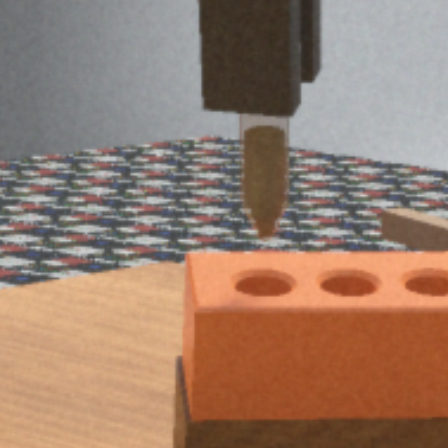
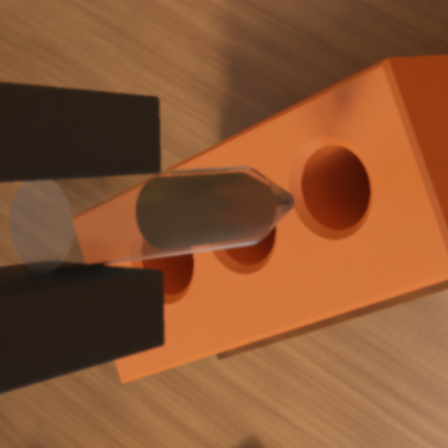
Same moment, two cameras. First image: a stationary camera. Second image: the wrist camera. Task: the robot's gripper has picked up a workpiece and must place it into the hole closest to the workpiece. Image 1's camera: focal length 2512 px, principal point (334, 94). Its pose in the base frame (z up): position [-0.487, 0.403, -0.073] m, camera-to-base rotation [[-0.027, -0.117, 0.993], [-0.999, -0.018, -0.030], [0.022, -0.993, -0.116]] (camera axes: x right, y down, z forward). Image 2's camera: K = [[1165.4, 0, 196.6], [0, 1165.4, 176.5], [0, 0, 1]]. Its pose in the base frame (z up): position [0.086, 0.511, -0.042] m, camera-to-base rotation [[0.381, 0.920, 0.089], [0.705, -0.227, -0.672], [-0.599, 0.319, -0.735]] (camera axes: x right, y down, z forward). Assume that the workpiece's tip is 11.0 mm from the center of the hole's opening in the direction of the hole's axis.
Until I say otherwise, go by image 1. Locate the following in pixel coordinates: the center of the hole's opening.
(263, 282)
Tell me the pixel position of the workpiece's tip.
(265, 239)
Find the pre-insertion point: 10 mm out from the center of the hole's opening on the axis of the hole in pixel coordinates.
(265, 244)
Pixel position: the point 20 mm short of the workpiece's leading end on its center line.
(264, 163)
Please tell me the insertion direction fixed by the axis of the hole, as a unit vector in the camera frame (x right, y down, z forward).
[-0.05, 0.94, 0.34]
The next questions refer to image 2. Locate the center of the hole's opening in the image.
(329, 188)
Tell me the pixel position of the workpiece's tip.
(286, 201)
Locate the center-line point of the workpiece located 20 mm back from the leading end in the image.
(200, 209)
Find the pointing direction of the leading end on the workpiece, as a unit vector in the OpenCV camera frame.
[0.66, -0.04, 0.75]
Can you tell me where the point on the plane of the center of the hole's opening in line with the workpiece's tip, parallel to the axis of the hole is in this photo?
(330, 193)
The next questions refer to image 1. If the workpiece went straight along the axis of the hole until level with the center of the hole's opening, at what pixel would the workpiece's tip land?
(263, 281)
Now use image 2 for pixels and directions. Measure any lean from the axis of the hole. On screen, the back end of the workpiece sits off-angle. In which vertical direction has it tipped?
Up
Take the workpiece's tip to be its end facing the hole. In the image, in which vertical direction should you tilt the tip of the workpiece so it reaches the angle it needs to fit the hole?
Up
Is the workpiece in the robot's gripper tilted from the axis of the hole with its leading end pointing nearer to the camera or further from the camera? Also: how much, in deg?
2.8° further
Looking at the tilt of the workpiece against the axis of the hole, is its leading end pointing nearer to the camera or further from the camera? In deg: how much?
2.8° further
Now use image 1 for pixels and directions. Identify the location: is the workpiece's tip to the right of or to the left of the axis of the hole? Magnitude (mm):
0.0 mm
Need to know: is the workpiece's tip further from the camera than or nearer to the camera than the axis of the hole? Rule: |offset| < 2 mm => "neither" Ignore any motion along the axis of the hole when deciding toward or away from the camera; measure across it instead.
neither
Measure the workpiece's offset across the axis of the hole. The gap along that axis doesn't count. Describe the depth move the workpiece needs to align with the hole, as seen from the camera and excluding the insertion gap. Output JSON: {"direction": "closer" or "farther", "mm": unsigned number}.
{"direction": "closer", "mm": 0.8}
